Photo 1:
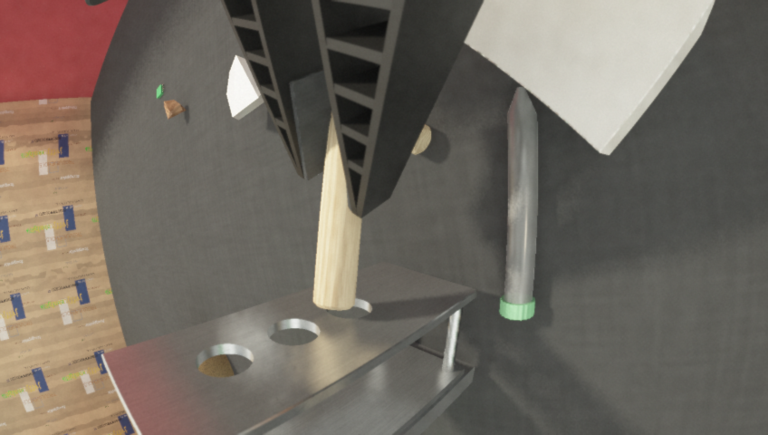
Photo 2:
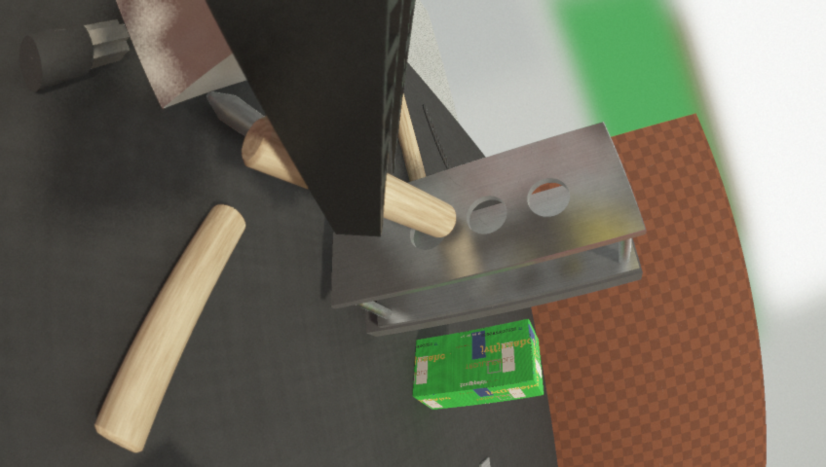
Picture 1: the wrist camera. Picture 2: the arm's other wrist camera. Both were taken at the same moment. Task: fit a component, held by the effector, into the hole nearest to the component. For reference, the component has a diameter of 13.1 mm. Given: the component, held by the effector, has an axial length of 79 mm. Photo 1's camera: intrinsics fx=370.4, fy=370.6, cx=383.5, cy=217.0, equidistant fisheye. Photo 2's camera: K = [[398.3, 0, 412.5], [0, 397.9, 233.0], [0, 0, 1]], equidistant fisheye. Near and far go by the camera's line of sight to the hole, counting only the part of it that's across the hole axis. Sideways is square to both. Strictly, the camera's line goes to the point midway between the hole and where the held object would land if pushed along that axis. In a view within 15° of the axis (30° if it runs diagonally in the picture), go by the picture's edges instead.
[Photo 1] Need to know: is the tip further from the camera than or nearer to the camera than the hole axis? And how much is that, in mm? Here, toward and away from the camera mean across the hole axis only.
5.7 mm nearer
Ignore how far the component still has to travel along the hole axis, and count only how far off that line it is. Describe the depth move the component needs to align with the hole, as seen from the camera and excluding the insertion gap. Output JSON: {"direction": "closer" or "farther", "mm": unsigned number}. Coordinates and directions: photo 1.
{"direction": "farther", "mm": 5.7}
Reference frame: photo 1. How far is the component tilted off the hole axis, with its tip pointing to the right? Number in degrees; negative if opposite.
-4
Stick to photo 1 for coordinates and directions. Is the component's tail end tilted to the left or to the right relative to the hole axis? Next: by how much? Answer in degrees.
4 deg right
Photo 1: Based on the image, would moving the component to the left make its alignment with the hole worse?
Yes
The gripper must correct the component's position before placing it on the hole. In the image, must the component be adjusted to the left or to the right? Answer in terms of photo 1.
To the right
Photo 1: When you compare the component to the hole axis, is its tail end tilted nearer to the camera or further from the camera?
Further
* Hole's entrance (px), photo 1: (348, 307)
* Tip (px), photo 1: (333, 306)
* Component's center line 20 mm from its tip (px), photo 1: (338, 243)
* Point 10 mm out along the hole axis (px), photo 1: (349, 280)
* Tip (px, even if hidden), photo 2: (442, 221)
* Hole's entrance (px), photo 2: (428, 230)
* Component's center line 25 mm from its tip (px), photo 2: (399, 201)
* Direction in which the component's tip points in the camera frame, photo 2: [0.62, 0.22, 0.75]
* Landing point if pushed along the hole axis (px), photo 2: (445, 224)
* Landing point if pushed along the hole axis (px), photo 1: (333, 315)
